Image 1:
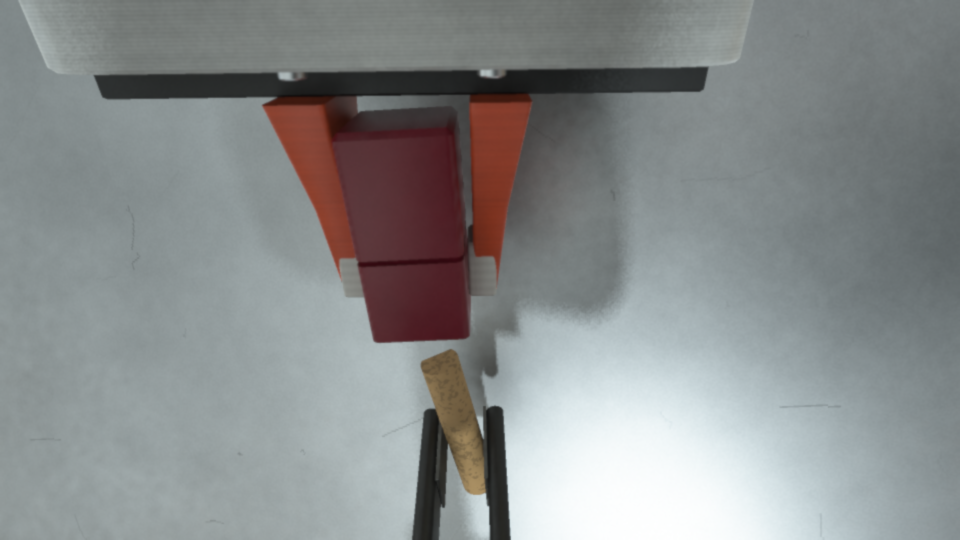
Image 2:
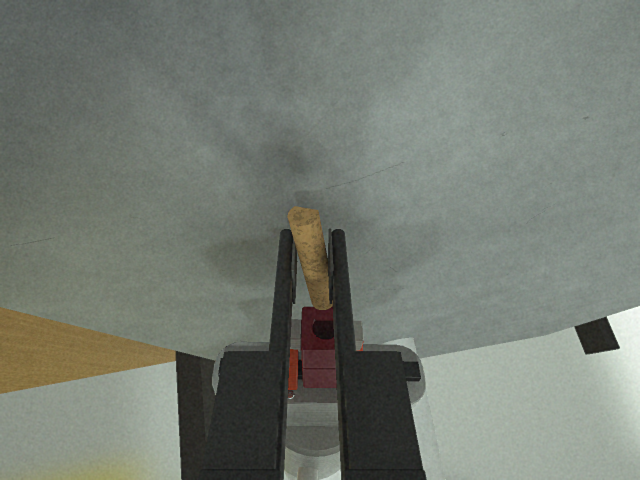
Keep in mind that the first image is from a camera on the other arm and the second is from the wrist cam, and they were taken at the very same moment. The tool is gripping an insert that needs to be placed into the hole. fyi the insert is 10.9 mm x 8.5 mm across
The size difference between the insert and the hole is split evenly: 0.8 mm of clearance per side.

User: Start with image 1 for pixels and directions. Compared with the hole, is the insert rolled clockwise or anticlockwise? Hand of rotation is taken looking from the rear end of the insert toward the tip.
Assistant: clockwise
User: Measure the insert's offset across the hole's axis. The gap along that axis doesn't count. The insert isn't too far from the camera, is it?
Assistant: Yes, it is.
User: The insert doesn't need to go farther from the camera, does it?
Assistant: No, it doesn't.
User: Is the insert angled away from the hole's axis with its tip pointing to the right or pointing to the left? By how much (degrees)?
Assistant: left, 9°
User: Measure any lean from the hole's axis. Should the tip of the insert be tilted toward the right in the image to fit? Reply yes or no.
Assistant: yes
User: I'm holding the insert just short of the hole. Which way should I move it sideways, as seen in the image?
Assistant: Left.
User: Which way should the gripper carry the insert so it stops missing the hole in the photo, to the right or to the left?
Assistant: It should carry it to the left.
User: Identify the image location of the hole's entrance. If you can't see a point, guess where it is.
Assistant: (425, 313)
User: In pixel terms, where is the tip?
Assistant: (439, 361)
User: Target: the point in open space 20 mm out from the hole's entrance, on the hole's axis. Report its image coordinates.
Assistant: (433, 373)
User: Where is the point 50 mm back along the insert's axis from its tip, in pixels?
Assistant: (476, 472)
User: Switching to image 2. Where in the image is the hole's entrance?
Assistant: (325, 327)
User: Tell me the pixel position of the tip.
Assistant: (323, 299)
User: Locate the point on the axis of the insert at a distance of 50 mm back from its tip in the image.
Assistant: (304, 222)
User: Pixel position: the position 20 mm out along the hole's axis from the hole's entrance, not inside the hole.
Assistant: (326, 304)
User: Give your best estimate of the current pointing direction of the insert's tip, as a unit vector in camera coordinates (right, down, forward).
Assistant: [0.15, 0.65, 0.75]
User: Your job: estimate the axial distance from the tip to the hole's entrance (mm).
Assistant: 18.6 mm
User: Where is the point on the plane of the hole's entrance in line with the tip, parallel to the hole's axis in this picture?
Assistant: (322, 320)
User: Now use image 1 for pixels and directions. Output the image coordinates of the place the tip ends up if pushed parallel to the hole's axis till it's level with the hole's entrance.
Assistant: (432, 305)
